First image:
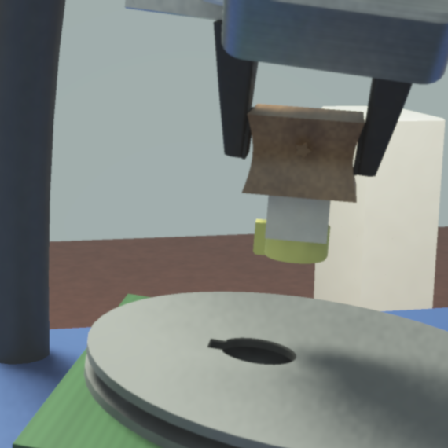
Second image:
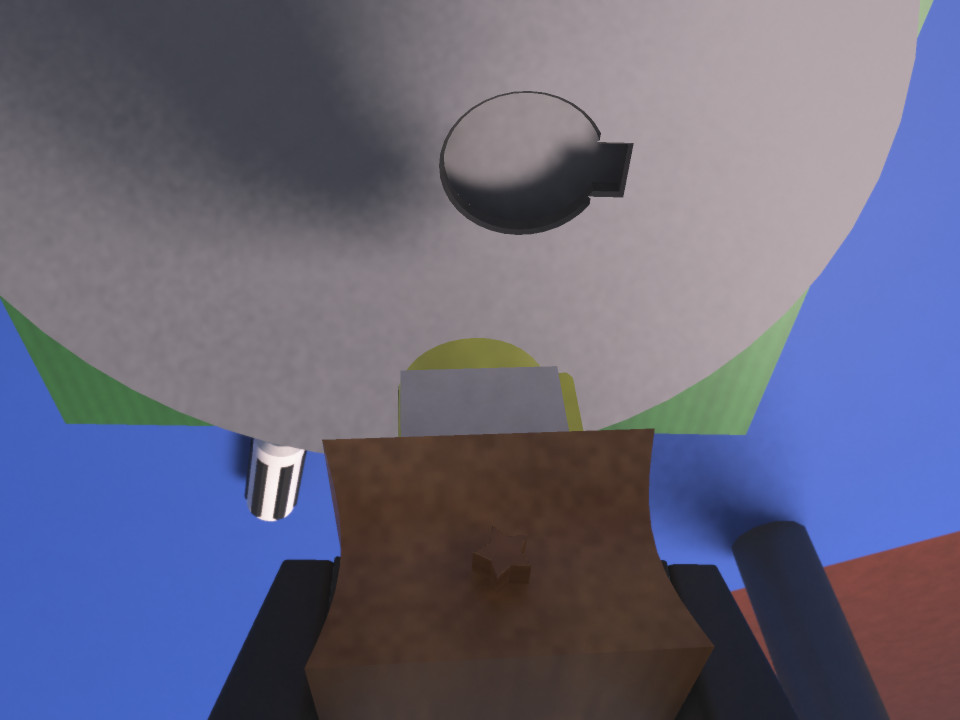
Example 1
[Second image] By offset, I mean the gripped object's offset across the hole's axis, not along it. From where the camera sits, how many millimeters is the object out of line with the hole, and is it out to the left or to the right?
8.5 mm, to the left

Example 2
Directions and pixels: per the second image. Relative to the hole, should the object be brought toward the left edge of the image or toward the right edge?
It should be brought toward the right edge.

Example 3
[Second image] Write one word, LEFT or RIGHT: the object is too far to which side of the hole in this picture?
LEFT

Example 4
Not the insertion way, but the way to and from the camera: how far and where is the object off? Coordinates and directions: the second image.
17.1 mm too far from the camera

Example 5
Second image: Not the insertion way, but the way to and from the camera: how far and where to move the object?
17.1 mm closer to the camera

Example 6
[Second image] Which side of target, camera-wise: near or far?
Far.

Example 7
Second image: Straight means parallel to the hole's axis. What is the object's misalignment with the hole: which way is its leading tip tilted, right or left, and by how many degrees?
Left, 3.6 degrees
